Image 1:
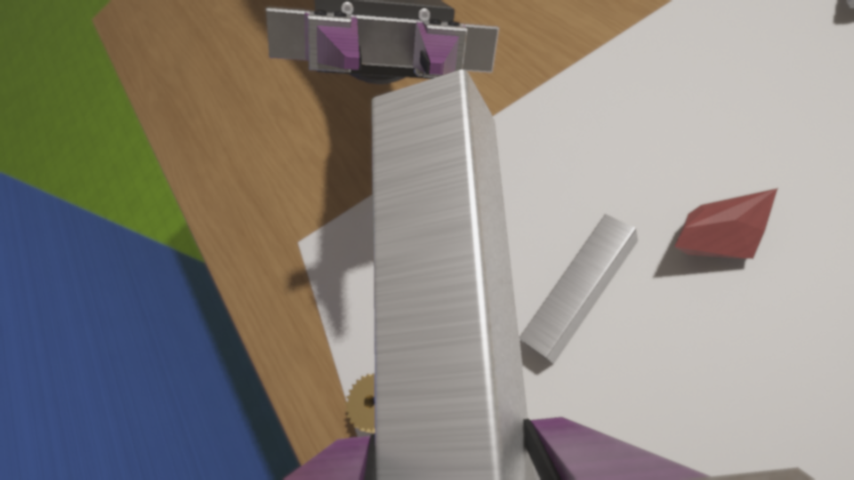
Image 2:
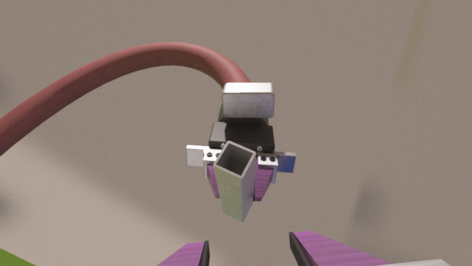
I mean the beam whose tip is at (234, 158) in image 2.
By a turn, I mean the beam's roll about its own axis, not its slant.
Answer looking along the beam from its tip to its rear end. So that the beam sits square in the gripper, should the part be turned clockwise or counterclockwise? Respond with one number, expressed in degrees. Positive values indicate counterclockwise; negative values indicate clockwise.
23

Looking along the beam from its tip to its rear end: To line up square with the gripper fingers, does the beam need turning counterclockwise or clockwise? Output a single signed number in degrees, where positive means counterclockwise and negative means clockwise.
23

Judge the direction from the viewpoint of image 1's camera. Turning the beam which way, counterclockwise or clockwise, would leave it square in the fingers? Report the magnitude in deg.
Clockwise, 23°

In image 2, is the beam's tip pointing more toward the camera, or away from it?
Toward

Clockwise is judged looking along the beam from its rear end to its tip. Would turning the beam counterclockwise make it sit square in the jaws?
No
